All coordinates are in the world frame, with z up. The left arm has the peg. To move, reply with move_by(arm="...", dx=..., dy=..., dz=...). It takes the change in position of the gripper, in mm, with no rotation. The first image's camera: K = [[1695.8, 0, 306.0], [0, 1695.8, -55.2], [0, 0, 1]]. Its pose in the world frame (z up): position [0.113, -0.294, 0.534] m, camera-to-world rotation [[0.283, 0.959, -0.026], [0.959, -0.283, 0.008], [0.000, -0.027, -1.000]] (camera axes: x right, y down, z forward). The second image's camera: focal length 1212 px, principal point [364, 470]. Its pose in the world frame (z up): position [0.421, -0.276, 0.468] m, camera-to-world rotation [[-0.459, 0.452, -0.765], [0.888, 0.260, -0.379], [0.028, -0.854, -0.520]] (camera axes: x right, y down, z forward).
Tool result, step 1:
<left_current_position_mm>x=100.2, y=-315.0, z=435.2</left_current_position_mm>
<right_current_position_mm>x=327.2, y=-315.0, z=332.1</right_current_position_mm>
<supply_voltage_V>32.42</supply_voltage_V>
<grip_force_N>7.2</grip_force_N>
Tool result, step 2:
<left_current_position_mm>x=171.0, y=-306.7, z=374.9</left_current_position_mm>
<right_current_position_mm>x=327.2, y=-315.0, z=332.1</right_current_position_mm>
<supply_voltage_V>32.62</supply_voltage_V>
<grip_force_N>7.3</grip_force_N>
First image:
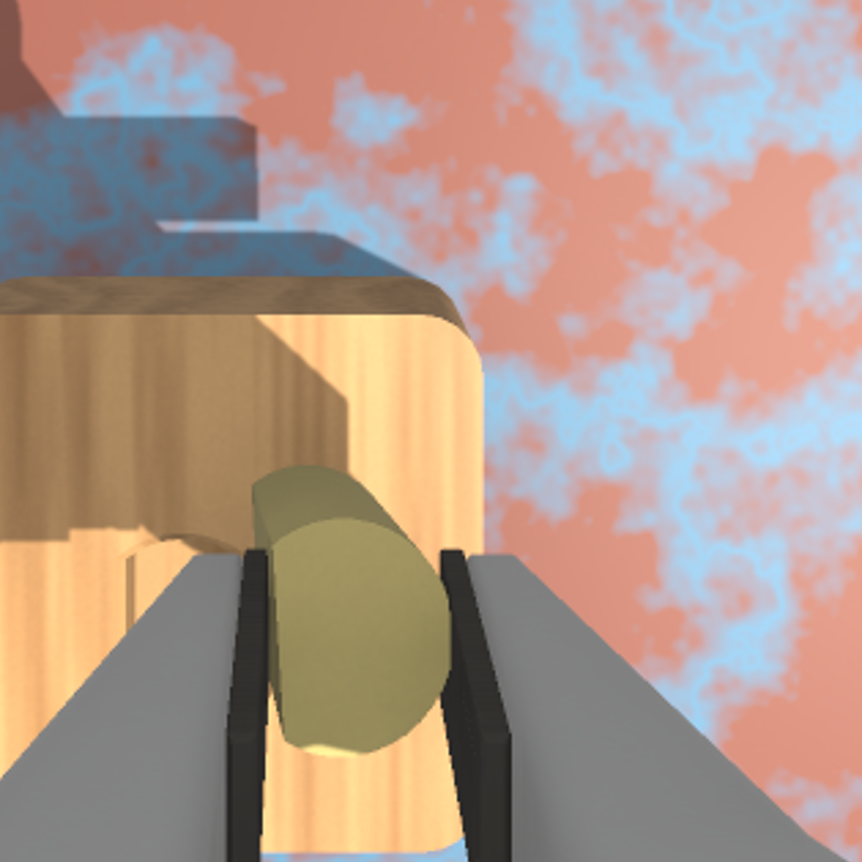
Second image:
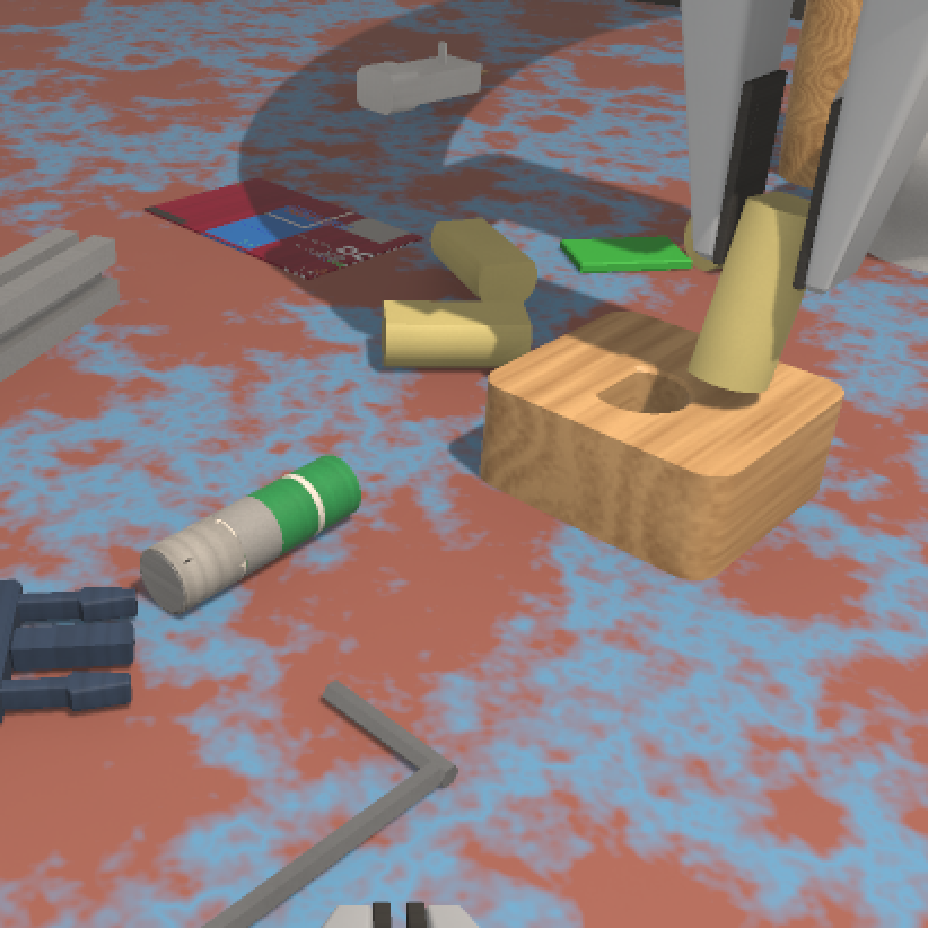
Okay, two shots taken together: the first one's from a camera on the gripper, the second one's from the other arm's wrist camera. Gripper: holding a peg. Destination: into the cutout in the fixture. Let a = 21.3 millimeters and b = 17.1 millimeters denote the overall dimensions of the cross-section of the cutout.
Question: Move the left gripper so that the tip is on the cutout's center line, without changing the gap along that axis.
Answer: move_by(arm="left", dx=6.3, dy=-16.1, dz=0.0)
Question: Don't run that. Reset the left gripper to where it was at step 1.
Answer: move_by(arm="left", dx=-70.8, dy=-8.3, dz=60.3)
